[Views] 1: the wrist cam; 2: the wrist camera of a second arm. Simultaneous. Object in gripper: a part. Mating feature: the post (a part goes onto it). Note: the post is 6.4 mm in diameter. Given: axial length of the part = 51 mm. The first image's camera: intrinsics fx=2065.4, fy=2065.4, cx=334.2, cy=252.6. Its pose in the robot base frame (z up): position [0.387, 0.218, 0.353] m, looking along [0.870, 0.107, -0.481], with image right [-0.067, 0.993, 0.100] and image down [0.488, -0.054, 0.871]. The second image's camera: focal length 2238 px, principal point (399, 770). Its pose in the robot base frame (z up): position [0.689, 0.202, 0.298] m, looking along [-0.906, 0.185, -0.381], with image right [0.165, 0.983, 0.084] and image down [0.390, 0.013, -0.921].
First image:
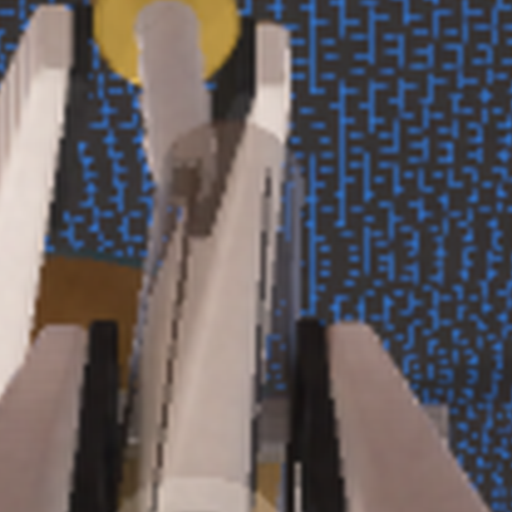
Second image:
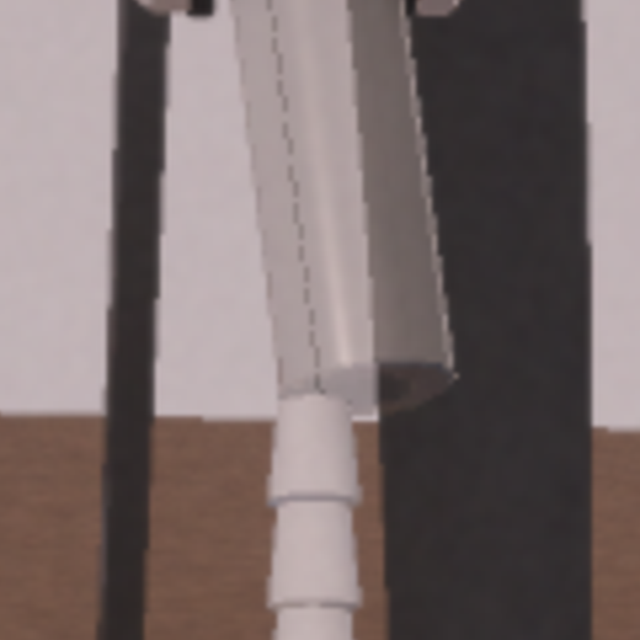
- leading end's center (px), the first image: (230, 182)
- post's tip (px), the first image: (184, 182)
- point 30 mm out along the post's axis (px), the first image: (208, 392)
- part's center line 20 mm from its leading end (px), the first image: (220, 304)
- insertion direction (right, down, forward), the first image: [-0.12, -0.54, 0.83]
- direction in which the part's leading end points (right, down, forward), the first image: [0.00, -0.50, 0.87]
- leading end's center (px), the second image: (368, 392)
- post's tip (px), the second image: (314, 404)
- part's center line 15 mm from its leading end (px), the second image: (341, 186)
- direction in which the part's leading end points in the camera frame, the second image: [0.13, 0.98, -0.12]
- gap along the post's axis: 0.0011 m
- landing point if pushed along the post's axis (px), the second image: (368, 408)
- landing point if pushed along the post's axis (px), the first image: (229, 176)

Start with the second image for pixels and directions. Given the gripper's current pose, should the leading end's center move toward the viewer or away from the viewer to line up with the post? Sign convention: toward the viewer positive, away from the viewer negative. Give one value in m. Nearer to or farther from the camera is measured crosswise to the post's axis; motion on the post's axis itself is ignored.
+0.0010

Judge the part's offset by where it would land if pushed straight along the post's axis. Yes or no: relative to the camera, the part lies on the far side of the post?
Yes

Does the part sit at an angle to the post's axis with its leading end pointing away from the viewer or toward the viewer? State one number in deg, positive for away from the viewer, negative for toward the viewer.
-2

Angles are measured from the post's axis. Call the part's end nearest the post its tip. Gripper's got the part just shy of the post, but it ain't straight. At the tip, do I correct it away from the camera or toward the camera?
Away

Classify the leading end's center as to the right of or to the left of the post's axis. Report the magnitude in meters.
0.0037 m right

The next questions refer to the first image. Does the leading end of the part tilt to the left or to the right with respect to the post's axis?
right

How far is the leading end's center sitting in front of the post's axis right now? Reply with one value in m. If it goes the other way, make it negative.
0.0000

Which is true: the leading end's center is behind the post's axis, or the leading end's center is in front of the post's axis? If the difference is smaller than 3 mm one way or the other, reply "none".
none
